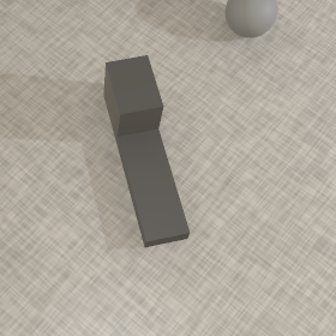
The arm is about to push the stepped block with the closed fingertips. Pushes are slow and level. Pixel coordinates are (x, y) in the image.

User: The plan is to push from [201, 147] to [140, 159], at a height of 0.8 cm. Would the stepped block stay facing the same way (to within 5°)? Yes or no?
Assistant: No
